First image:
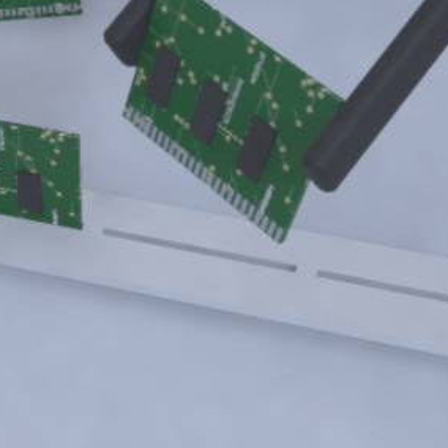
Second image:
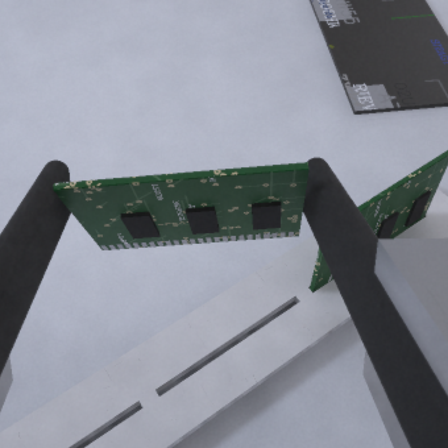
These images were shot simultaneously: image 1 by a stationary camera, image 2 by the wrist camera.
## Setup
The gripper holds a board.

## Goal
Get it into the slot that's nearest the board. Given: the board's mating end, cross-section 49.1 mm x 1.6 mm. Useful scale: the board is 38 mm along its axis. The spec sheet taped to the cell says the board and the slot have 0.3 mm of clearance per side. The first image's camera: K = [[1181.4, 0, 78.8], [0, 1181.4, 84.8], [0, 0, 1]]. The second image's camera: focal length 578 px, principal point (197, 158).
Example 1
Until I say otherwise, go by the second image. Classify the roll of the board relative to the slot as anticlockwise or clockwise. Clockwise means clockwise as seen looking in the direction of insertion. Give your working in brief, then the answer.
Across its leading end, its midline runs from (104, 247) to (296, 233)
Matched to the slot, that would run from (118, 297) to (275, 187)
So it's rolled about 32° clockwise
So: Clockwise

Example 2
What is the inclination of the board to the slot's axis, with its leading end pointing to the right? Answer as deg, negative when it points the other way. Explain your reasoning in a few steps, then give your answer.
Leading end at (199, 240)
30 mm back along its center line: (184, 193)
If it were straight, that would be at (195, 161)
The difference has a component of 10.7 px to the left
At about 4.84 px/mm, that's 10.7 / 4.84 = 2.2 mm
Its top leans asin(2.2 / 30) = 4° that way, so its leading end points to the right
So: +4

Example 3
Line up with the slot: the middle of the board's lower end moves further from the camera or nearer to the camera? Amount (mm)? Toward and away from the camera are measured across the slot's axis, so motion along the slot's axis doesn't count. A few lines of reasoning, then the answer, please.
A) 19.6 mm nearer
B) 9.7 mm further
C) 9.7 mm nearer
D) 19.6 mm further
The second image: leading end at (199, 240), slot at (231, 343)
The first image: leading end at (199, 176), slot at (197, 249)
Let g be the gap along the axis, d the offset away from the second image's camera, and s the offset to the right in the second image
s ≈ -8.0 mm
In the second image it looks 24.0 mm out along the axis: 0.4 g + 0.92 d + 0.05 s = 24.0
In the first image it looks 16.1 mm out along the axis: 0.66 g - 0.55 d + 0.51 s = 16.1
Solving: g = 38.7 mm, d = 9.7 mm
So: C

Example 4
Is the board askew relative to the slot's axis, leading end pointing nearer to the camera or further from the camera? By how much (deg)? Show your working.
Leading end at (199, 240)
30 mm back along its center line: (184, 193)
If it were straight, that would be at (195, 161)
The difference has a component of 27.9 px nearer to the camera
At about 3.75 px/mm, that's 27.9 / 3.75 = 7.4 mm
Its top leans asin(7.4 / 30) = 14° that way, so its leading end points further from the camera
So: Further, 14°

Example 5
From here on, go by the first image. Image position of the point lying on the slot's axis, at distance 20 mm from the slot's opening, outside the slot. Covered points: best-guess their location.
(201, 194)

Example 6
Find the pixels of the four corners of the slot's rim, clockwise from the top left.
(103, 227), (297, 265), (295, 272), (100, 234)

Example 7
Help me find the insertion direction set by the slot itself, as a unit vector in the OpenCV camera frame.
[0.02, 0.76, 0.65]

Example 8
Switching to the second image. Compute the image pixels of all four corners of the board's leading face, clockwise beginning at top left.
(104, 244), (296, 230), (296, 236), (104, 250)

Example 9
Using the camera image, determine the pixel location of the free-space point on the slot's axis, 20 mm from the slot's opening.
(232, 311)

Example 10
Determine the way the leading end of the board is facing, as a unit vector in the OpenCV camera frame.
[0.11, 0.45, 0.89]

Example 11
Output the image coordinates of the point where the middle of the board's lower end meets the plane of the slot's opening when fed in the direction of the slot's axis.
(203, 312)

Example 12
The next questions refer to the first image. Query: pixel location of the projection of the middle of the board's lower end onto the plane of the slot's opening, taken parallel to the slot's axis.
(191, 288)

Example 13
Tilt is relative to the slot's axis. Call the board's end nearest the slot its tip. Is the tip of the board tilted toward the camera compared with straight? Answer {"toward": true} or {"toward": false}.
{"toward": true}
